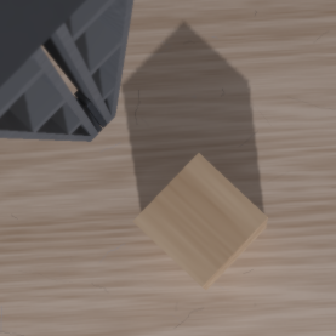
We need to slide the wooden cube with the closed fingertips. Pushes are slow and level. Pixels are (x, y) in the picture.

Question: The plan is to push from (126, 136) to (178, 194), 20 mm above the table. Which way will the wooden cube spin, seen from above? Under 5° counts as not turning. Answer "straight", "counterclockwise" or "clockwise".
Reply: straight
